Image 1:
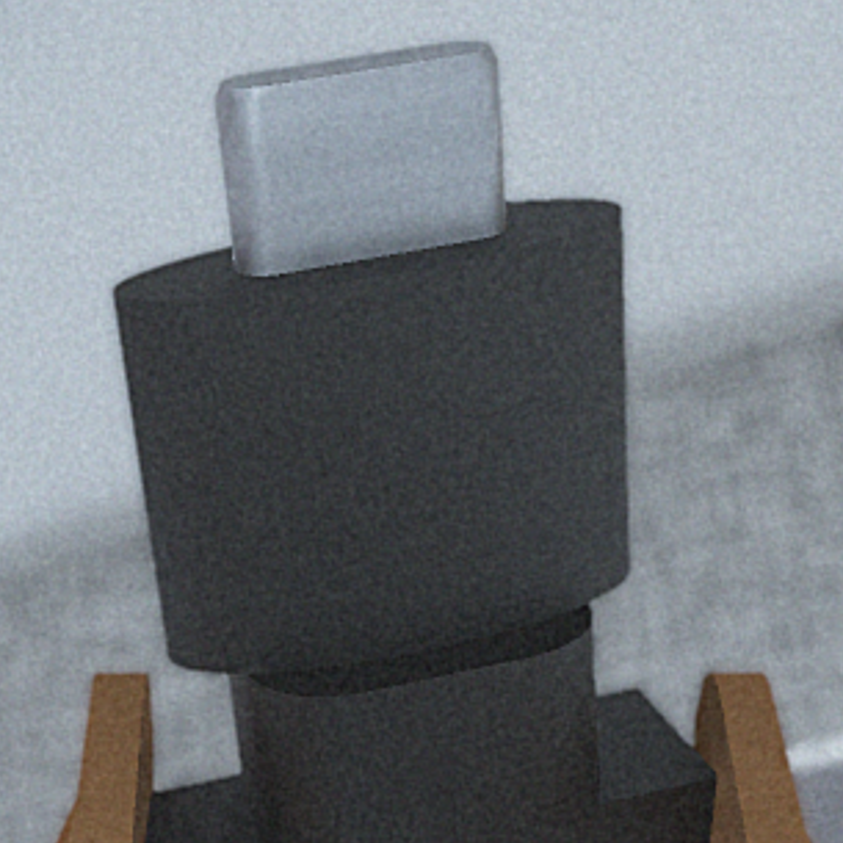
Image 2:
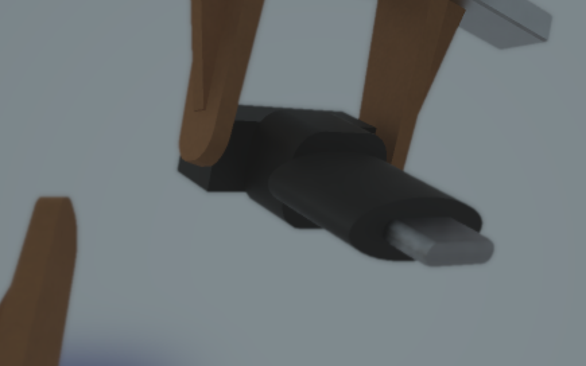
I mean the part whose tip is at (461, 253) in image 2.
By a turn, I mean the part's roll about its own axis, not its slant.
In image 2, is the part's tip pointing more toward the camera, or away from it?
toward
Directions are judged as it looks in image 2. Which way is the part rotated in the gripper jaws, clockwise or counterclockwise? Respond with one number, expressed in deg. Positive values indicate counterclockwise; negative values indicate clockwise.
14.6
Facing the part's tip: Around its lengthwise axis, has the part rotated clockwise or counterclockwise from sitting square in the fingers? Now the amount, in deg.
counterclockwise, 14.6°
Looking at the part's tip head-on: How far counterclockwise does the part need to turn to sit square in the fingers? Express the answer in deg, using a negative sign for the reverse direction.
-14.6
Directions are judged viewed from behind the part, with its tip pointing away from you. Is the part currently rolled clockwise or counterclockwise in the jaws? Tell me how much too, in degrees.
clockwise, 14.6°
